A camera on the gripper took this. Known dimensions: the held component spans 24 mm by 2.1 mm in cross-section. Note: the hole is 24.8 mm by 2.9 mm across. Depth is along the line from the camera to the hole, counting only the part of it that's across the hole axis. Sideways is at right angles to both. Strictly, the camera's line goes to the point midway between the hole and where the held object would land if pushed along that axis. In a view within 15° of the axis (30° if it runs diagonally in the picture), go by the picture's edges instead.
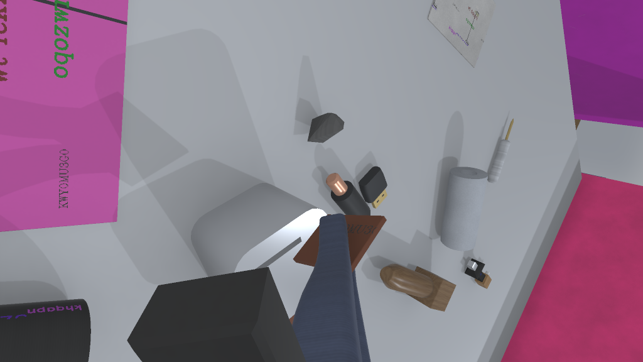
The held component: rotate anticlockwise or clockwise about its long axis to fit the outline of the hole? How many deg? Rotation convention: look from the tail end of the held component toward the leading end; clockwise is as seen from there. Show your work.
Across its leading end, its midline runs from (294, 260) to (328, 216)
Matched to the hole, that would run from (290, 255) to (331, 221)
So it's rolled about 14° anticlockwise
=> clockwise, 14 degrees

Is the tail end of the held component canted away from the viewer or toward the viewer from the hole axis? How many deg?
toward, 16 degrees

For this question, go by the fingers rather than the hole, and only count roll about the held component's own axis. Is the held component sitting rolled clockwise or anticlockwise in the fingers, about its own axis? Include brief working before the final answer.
Across its leading end, its midline runs from (294, 260) to (328, 216)
Square in the fingers, that would run from (290, 255) to (331, 221)
So it's rolled about 13° anticlockwise
=> anticlockwise

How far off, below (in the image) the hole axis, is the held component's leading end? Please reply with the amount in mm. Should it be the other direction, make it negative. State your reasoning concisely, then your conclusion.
Leading end at (312, 237), hole at (278, 255)
Gap along the axis ≈ 11.7 mm
Pushed straight in, it lands at (294, 226)
Its miss has a component of 32.0 px toward the top of the picture
Scale that way ≈ 2.4 px/mm
Offset = 32.0 / 2.4 = 13.3 mm
=> -13.3

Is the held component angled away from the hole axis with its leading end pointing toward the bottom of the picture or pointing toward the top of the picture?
down

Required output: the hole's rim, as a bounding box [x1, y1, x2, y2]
[253, 236, 301, 275]

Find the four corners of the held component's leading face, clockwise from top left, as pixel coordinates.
(327, 214), (329, 217), (295, 262), (292, 258)

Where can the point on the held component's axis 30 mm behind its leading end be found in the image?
(364, 243)

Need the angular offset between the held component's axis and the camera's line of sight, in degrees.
36 degrees

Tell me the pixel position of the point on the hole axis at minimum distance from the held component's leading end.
(295, 267)

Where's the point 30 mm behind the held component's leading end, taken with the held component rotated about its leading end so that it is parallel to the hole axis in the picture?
(368, 271)
